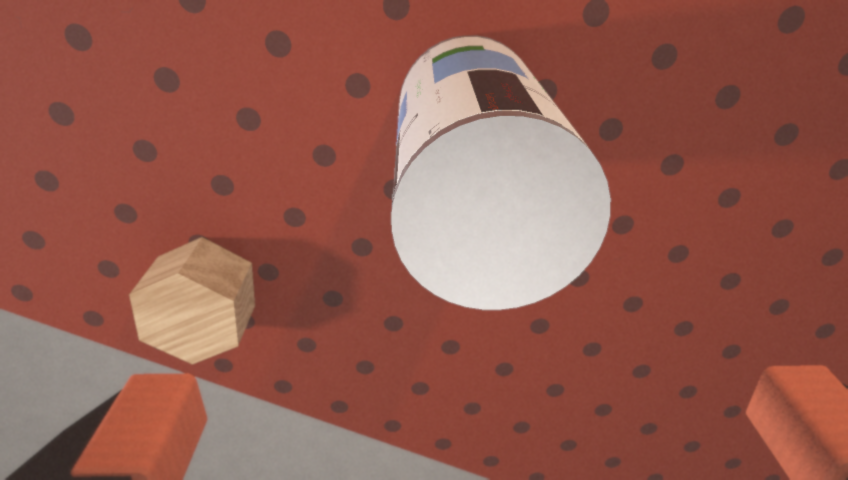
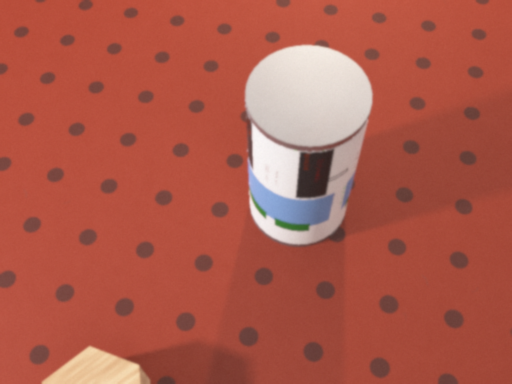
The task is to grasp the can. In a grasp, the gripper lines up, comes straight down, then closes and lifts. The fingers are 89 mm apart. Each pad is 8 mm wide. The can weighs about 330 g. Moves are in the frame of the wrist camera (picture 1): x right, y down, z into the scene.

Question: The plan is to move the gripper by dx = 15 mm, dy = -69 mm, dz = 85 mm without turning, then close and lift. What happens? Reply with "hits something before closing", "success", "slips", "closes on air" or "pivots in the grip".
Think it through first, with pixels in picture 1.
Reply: Open fingertips: (357, 101) and (637, 99)
Their height above the table: 95 mm
Way in: clear.
The fingers overlap it by 27 mm from their tips.
They meet a corner or a slope.
That's too steep for friction to hold.
Answer: slips

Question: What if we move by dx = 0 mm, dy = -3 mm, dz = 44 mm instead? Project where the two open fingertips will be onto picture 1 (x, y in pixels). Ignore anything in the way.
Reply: (276, 333) and (644, 329)

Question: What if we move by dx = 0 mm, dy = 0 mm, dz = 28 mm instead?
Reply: (256, 359) and (674, 354)

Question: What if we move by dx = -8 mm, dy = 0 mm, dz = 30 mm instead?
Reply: (221, 357) and (631, 352)

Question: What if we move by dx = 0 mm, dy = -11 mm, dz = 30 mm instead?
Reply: (260, 305) and (668, 301)
